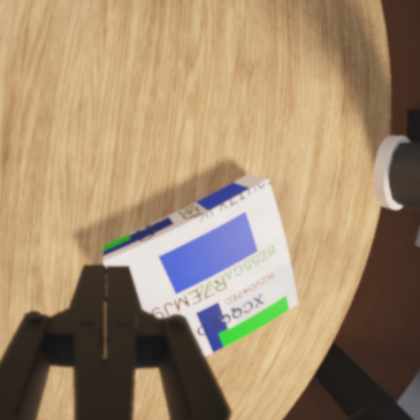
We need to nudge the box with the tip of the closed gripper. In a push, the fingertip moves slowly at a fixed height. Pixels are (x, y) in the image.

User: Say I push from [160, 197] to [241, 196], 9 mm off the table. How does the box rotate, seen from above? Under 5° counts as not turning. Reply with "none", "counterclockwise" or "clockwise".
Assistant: clockwise

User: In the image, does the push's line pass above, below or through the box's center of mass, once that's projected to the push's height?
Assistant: Above it

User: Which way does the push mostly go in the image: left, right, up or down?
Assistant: right
